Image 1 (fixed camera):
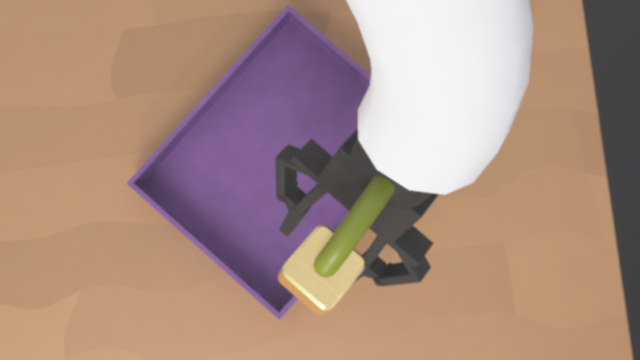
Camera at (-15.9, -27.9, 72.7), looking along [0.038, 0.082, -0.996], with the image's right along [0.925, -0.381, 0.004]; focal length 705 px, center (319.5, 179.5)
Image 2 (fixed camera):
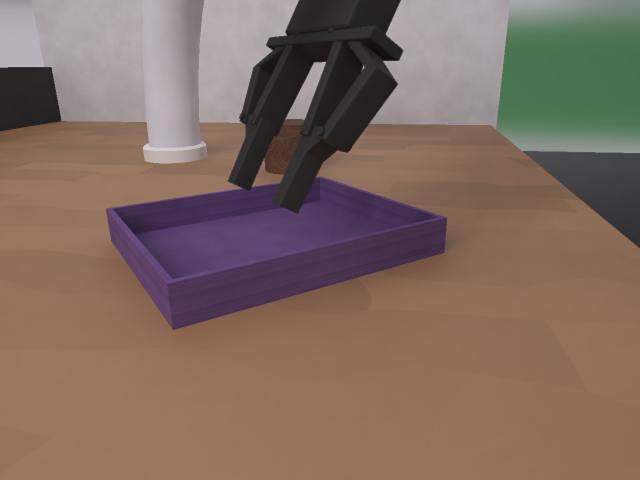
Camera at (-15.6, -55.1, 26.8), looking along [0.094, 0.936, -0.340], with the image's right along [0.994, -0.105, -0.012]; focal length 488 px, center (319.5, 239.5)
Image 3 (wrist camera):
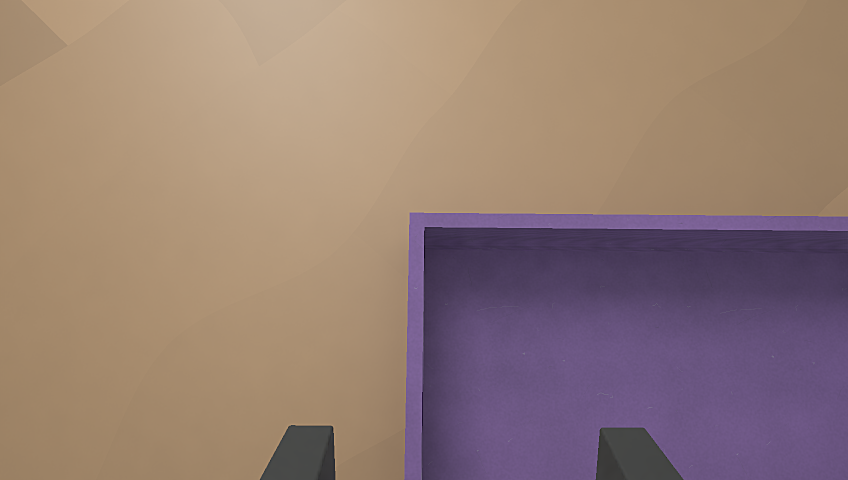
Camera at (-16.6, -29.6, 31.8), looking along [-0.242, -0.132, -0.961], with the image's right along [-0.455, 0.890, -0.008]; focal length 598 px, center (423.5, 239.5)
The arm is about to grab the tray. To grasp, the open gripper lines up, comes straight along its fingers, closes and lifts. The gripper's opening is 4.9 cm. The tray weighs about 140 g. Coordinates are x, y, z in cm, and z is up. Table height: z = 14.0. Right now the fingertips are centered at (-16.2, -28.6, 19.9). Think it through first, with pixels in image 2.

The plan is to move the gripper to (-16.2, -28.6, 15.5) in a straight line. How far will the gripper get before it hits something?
Path of the gripper's tip: (259, 196) to (263, 270)
Height above the table: 5.9 cm to 1.5 cm
Nothing is in the way.
Answer: All the way
